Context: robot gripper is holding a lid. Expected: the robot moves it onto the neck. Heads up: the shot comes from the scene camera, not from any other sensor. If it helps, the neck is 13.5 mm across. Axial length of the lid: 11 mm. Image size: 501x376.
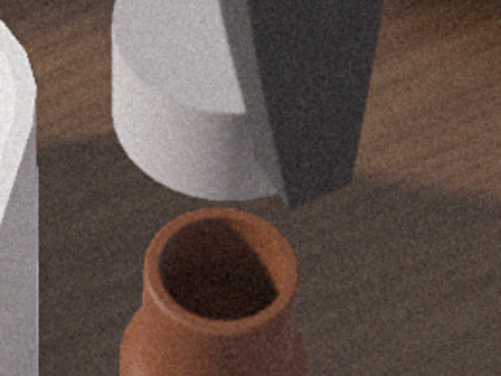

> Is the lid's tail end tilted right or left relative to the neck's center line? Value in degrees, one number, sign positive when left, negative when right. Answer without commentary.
1
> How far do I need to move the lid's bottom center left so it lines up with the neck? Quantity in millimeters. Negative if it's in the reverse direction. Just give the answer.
-0.7
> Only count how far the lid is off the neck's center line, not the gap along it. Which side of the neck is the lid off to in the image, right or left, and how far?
Left, 0.7 mm
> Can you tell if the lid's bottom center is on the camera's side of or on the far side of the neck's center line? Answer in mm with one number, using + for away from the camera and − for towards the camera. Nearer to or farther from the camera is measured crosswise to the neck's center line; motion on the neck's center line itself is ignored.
-0.4
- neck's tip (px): [222, 268]
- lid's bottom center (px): [226, 112]
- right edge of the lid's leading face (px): [341, 120]
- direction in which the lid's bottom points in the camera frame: [0.07, 0.65, 0.76]
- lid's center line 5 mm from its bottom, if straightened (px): [229, 73]
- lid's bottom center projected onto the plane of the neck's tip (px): [213, 271]
